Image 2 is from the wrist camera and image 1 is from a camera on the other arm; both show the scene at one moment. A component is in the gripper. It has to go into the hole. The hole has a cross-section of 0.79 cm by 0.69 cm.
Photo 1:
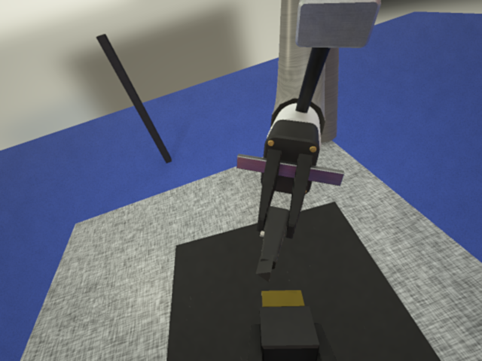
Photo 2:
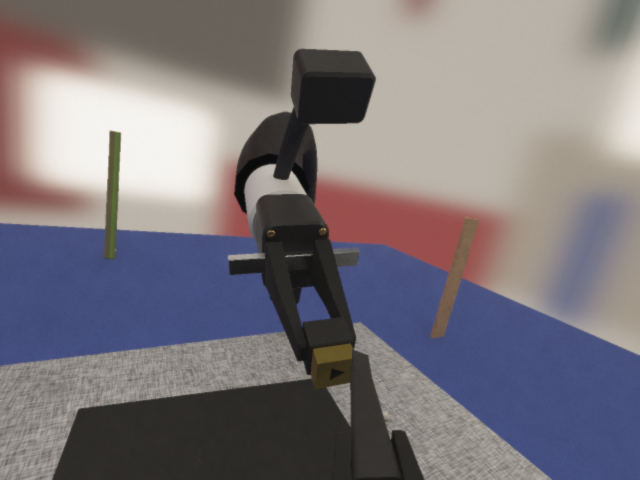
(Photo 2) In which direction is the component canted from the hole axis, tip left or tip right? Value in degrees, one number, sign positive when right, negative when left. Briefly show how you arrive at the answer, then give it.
Tip at (357, 355)
30 mm back along its center line: (368, 428)
If it were straight, that would be at (389, 428)
The difference has a component of 20.3 px left
At about 3.11 px/mm, that's 20.3 / 3.11 = 6.5 mm
Its rear end leans asin(6.5 / 30) = 13° that way, so its tip points right
Answer: 13
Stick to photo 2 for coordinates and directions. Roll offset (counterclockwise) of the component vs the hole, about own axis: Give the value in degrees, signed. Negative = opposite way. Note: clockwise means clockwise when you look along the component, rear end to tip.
7
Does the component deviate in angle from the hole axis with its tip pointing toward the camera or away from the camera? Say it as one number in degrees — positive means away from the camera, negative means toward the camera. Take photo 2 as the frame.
7
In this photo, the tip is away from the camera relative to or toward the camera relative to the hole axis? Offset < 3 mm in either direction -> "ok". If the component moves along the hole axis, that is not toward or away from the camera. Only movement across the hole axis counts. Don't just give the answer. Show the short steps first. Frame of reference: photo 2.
Photo 2: tip at (357, 355), hole at (335, 373)
Photo 1: tip at (265, 276), hole at (280, 302)
Let g be the gap along the axis, d the offset away from photo 2's camera, and s the offset to the right in photo 2
s ≈ 11.3 mm
In photo 2 it looks -3.5 mm out along the axis: 0.82 g + 0.57 d - 0.03 s = -3.5
In photo 1 it looks 10.9 mm out along the axis: 0.82 g - 0.51 d + 0.27 s = 10.9
Solving: g = 3.2 mm, d = -10.2 mm
Answer: Toward
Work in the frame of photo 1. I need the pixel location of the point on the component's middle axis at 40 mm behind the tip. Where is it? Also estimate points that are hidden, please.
(276, 220)
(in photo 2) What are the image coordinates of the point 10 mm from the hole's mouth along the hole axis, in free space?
(342, 394)
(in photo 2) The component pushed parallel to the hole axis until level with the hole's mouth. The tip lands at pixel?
(354, 349)
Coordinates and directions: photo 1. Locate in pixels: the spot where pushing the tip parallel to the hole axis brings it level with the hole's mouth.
(265, 282)
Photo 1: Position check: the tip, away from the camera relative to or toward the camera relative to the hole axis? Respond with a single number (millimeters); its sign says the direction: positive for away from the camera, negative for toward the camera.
-14.2
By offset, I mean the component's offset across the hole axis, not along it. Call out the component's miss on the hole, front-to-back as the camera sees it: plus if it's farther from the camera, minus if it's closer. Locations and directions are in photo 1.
-14.2 mm
